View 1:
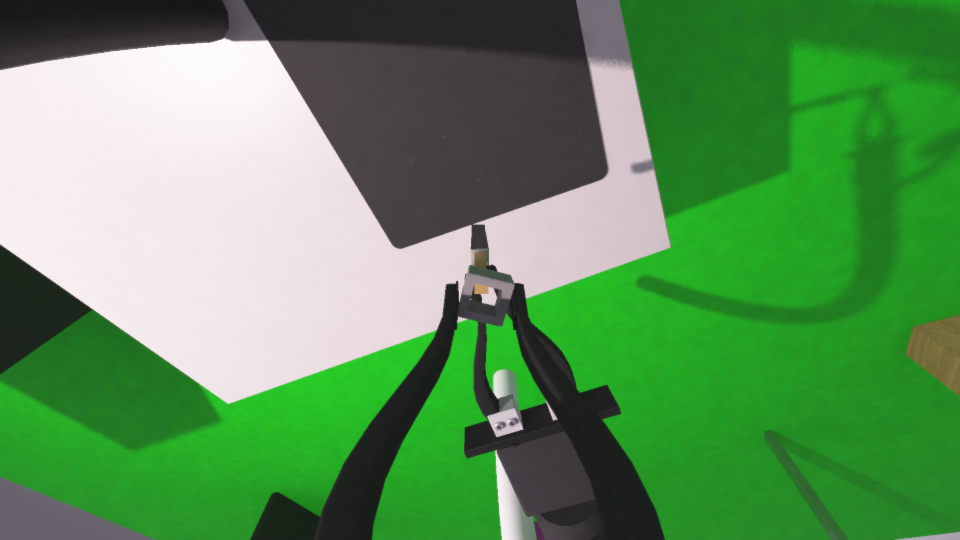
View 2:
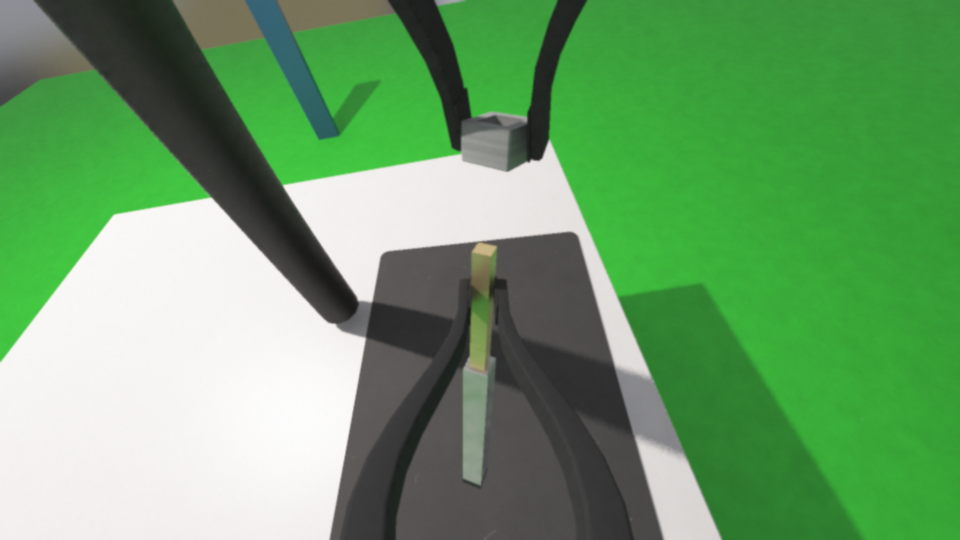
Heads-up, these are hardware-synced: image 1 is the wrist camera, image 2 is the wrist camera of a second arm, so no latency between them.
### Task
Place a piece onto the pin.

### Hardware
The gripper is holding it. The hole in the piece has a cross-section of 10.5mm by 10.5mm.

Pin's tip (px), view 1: (481, 287)
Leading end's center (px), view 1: (484, 290)
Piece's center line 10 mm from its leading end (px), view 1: (485, 299)
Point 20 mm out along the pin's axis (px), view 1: (482, 302)
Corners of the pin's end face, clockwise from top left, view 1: (474, 280), (488, 280), (488, 293), (474, 293)
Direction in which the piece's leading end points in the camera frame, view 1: [0.00, -0.28, 0.96]
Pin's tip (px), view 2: (484, 249)
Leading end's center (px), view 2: (498, 159)
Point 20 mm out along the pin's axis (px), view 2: (486, 193)
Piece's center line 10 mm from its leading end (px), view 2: (500, 125)
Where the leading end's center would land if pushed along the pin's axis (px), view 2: (494, 238)
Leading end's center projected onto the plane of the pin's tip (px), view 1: (483, 270)
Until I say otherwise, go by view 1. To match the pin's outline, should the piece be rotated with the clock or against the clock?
against
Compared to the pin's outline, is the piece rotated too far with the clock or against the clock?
with
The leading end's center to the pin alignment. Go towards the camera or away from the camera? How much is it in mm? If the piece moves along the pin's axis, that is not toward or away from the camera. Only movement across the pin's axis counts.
Away, 8 mm
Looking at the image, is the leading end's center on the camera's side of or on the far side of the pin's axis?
Camera's side
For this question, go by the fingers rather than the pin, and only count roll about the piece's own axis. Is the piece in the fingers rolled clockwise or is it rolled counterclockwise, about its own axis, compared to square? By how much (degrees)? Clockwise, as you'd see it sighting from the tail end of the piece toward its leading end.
Clockwise, 15 degrees
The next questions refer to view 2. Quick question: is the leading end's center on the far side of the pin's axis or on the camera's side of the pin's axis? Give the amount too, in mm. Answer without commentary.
Far side, 7 mm
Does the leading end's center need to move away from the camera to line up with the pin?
No
